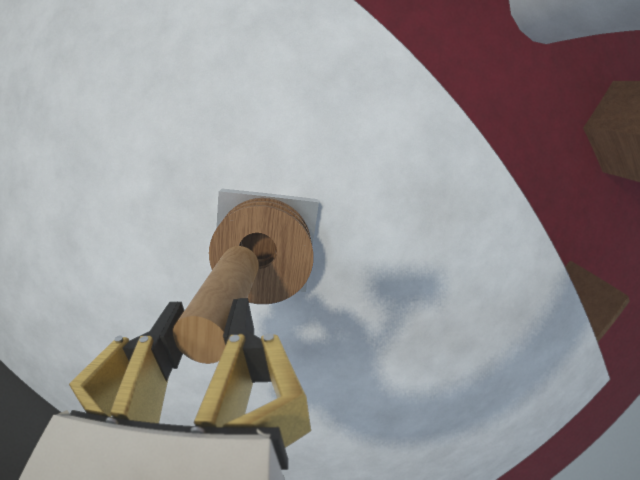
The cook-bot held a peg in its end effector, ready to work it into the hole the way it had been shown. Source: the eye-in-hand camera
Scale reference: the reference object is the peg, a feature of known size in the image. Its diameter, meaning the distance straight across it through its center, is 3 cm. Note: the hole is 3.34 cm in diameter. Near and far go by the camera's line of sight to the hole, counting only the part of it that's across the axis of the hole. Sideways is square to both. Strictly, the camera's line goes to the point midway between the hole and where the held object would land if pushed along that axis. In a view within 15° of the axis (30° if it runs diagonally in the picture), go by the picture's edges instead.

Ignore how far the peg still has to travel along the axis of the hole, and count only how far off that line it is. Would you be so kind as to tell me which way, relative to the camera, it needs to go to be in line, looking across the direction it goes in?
Toward the camera
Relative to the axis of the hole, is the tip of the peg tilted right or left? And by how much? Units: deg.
4 degrees right
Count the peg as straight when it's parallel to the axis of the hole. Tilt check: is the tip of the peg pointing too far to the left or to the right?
right
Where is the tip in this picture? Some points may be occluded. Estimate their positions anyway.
[239, 264]
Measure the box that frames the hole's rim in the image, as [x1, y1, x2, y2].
[238, 232, 276, 269]
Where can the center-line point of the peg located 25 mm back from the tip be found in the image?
[232, 277]
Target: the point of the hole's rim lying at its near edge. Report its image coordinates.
[263, 233]
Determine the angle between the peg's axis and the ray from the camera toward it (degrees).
26
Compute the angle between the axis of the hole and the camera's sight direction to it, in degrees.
22
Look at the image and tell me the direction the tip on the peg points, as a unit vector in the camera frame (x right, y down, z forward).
[-0.02, -0.32, 0.95]
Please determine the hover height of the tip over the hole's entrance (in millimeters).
26.5
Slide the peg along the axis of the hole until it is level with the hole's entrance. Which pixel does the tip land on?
[244, 251]
